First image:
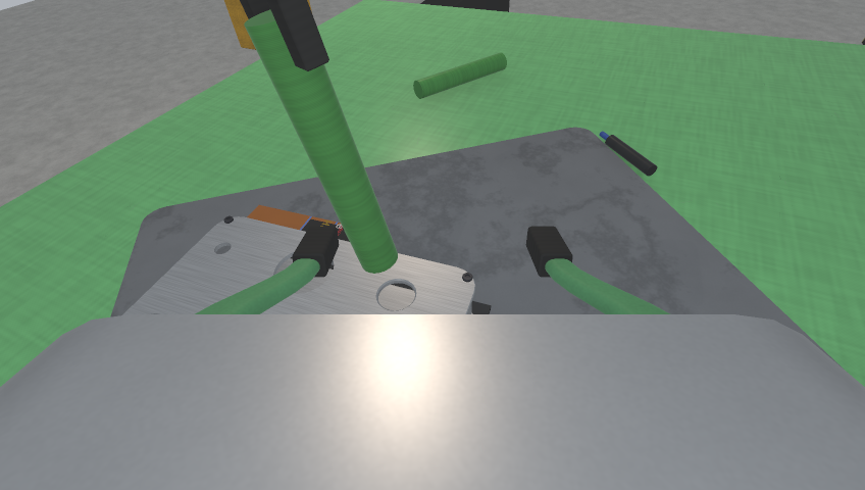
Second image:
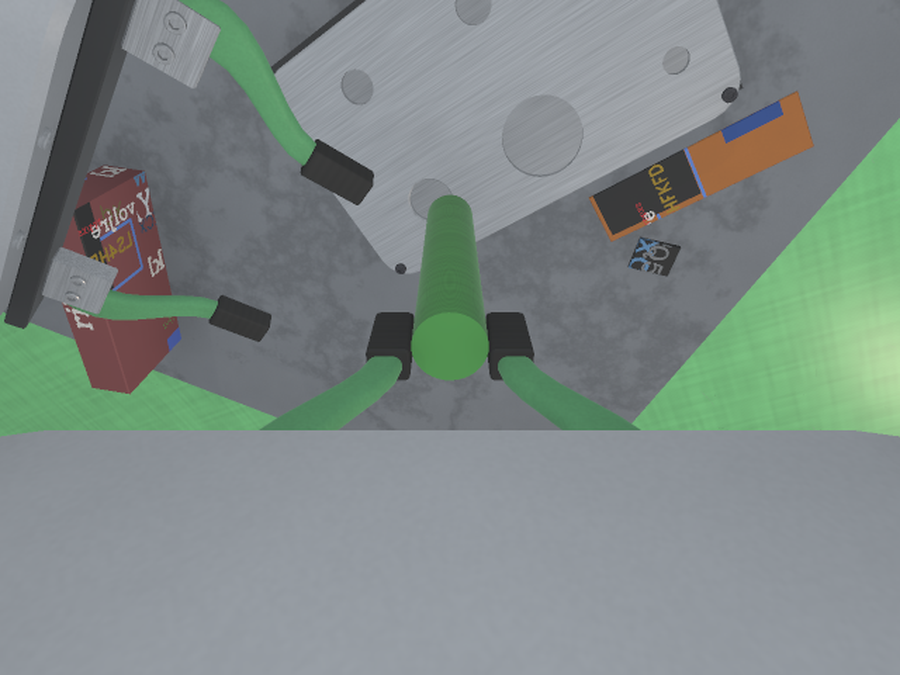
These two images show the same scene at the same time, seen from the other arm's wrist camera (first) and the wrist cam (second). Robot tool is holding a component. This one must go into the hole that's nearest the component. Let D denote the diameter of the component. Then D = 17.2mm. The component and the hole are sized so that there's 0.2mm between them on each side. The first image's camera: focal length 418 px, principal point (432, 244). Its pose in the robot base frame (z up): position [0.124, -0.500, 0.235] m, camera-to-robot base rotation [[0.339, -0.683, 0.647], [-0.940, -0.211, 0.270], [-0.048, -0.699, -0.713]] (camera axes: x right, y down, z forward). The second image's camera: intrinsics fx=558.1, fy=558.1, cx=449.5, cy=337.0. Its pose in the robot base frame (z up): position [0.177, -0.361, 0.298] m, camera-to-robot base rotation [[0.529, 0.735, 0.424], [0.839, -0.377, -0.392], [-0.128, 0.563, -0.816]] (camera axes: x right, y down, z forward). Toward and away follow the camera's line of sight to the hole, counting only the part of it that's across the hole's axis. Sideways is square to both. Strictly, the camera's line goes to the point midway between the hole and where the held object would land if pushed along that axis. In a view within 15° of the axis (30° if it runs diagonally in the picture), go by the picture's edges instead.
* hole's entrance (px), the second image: (430, 201)
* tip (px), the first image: (379, 259)
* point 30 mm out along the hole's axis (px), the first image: (388, 249)
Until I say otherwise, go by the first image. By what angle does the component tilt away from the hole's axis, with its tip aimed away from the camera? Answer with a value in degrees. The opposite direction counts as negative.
-4
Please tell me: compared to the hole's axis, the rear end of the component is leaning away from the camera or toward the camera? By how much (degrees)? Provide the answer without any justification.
away, 4°
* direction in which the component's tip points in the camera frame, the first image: [0.21, 0.71, 0.68]
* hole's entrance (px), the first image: (396, 294)
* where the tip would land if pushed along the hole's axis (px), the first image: (384, 281)
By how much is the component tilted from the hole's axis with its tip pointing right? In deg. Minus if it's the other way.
+9
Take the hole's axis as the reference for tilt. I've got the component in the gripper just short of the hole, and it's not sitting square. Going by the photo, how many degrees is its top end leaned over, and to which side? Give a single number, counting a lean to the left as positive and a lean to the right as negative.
9°
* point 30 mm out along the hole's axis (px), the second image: (418, 231)
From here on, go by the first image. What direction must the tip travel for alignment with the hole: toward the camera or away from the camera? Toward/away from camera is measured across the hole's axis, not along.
toward
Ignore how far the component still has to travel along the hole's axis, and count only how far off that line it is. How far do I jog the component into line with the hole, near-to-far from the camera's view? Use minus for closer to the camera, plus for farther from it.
-9 mm
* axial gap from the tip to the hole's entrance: 16 mm
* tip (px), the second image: (450, 217)
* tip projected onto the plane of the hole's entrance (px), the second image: (455, 201)
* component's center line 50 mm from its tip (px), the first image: (339, 166)
